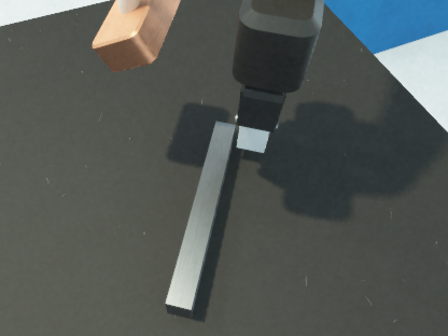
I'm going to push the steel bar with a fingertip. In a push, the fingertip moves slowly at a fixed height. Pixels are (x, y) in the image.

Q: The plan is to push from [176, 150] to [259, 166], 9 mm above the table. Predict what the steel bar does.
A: It slides, and turns clockwise by about 35° (seen from above).
